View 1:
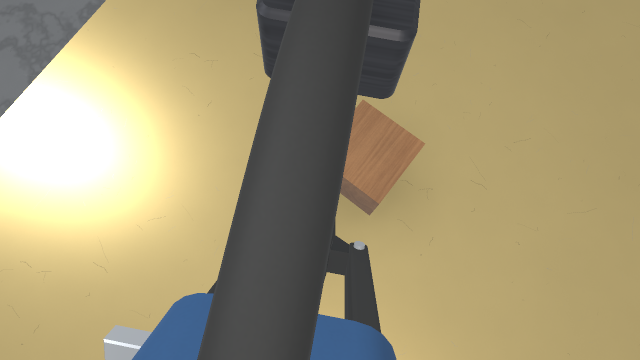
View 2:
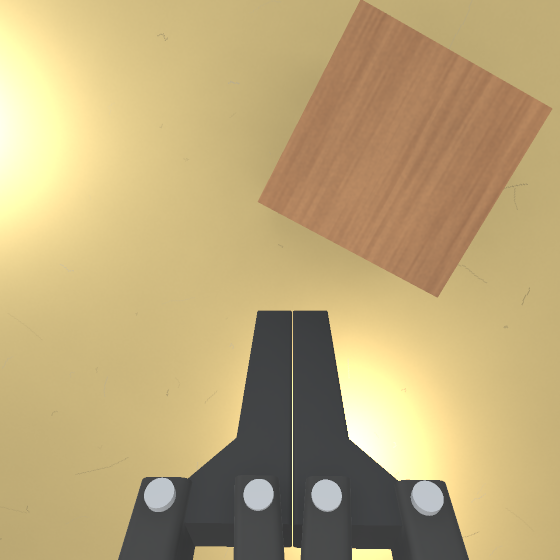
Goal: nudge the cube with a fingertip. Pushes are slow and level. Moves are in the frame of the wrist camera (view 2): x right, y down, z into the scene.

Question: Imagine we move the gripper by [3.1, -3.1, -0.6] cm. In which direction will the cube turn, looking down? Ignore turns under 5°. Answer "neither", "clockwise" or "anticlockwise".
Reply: anticlockwise

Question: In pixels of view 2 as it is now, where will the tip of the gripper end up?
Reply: [437, 186]
